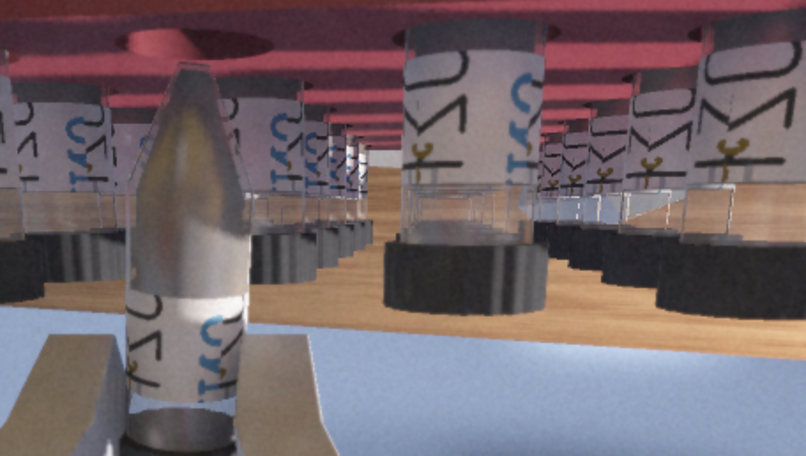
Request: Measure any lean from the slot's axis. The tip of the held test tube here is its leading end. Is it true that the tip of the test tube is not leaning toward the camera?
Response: No
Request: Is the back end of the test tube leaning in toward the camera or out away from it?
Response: away
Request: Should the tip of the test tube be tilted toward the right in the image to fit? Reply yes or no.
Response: no
